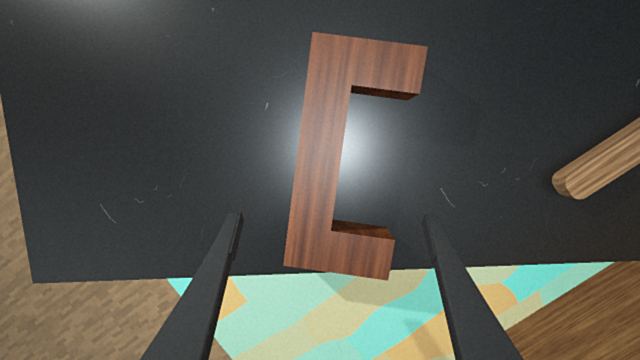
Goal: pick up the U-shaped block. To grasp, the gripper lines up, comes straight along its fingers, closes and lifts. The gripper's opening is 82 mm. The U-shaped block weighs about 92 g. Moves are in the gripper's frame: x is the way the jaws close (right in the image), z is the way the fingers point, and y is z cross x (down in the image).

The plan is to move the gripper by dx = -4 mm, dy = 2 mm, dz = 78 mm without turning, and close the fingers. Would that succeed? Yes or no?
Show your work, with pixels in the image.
Open fingertips: (261, 117) and (391, 117)
Their height above the table: 8 mm
Way in: clear.
The fingers overlap it by 31 mm from their tips.
Width at the pads: 27 mm
Once gripped, the pads press on it about 5° from head-on.
Weight: about 92 g
Center of mass: (338, 158)
The pads can hold that.
Answer: Yes
